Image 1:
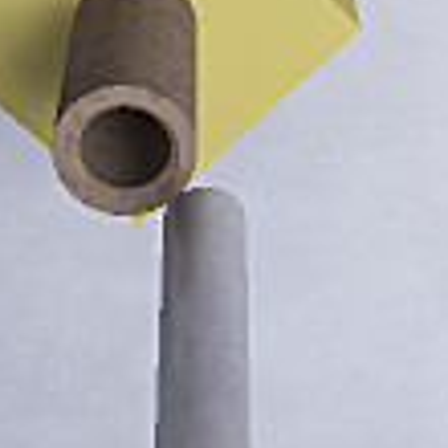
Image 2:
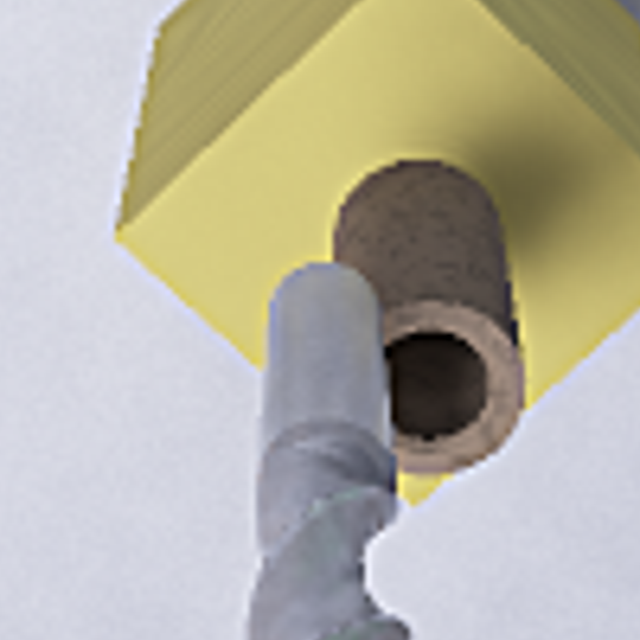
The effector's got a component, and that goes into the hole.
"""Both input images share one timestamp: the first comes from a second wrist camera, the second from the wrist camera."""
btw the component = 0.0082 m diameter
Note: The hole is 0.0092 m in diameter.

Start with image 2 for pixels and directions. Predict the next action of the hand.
Swing the component's rear end 10° away from the camera, pivoting on its leading end. Move the component 7.6 mm right and 6.9 mm away from the camera. Then push it straight in.
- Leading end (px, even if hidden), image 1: x=204, y=213
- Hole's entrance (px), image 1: x=124, y=152
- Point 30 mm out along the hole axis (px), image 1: x=110, y=319
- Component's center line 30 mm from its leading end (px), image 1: x=203, y=433
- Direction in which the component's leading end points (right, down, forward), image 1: [0.00, -0.55, 0.84]
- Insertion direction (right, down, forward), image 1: [-0.01, -0.40, 0.92]
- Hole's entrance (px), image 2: x=430, y=390
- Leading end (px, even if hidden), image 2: x=324, y=313
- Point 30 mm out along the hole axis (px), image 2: x=445, y=587
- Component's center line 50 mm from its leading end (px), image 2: x=327, y=530
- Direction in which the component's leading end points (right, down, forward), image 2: [-0.01, -0.19, 0.98]
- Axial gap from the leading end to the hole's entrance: 0.7 mm
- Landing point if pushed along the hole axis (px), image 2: x=324, y=309
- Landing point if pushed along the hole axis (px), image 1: x=204, y=210
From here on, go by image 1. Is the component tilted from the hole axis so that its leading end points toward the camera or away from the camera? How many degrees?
Toward, 10°
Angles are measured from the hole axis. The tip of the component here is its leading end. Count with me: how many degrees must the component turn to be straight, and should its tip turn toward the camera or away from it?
10 degrees, away from the camera.
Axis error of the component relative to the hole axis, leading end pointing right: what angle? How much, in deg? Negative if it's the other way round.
0
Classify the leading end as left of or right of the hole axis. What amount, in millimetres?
Right, 8.2 mm
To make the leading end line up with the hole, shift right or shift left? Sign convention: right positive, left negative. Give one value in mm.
-8.2
